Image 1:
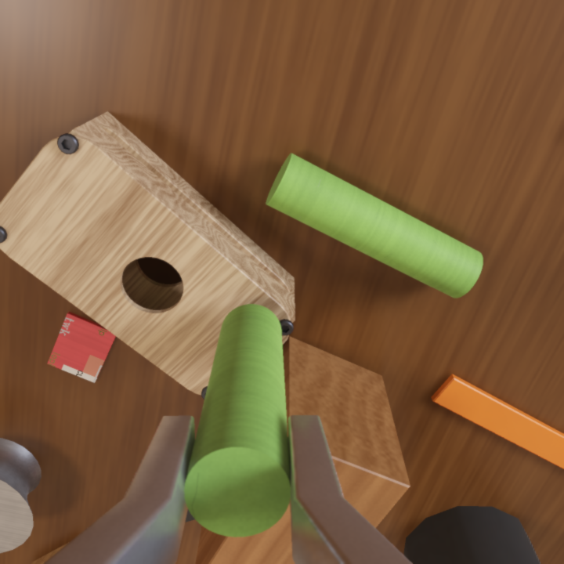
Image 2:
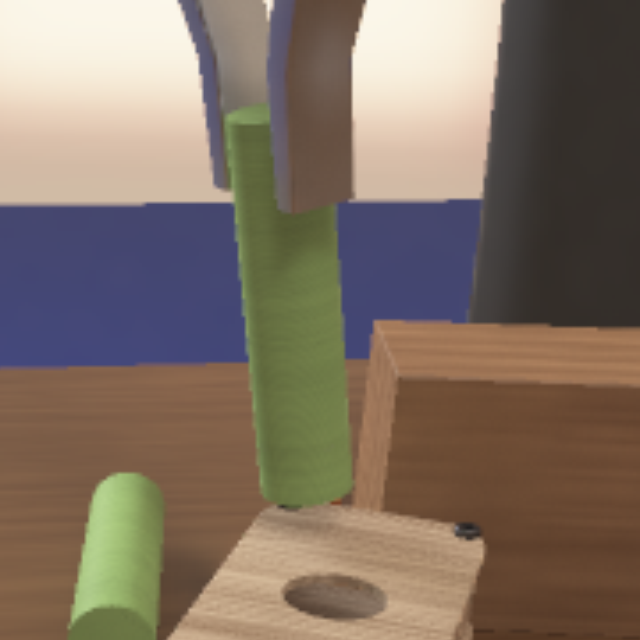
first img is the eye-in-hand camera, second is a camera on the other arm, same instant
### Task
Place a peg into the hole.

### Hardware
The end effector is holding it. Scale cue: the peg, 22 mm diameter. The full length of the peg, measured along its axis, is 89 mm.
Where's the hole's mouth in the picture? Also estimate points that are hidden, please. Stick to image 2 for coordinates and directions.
(334, 596)
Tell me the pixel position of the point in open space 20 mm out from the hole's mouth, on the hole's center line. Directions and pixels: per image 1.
(138, 312)
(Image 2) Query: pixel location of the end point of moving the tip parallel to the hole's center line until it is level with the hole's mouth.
(303, 525)
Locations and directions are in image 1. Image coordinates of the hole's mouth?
(152, 285)
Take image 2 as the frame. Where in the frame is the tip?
(306, 486)
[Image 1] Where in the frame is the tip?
(251, 332)
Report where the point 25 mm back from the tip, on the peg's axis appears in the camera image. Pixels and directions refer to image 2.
(299, 389)
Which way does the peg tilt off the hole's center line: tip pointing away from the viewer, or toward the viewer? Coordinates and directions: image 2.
Away
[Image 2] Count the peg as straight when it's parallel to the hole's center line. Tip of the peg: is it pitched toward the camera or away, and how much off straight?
Away, 4°
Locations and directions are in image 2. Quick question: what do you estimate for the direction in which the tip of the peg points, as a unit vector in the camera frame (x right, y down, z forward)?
[0.15, 0.87, 0.47]
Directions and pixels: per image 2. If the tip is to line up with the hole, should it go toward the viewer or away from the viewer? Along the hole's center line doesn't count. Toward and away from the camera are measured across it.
Toward
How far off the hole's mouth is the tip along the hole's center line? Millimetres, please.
10.1 mm
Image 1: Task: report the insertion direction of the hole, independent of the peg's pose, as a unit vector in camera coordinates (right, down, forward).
[0.01, -0.45, 0.89]
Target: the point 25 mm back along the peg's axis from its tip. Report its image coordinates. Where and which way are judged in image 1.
(248, 361)
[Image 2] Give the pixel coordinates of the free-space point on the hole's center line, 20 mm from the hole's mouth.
(343, 513)
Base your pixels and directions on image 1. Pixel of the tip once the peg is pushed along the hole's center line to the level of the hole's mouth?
(252, 318)
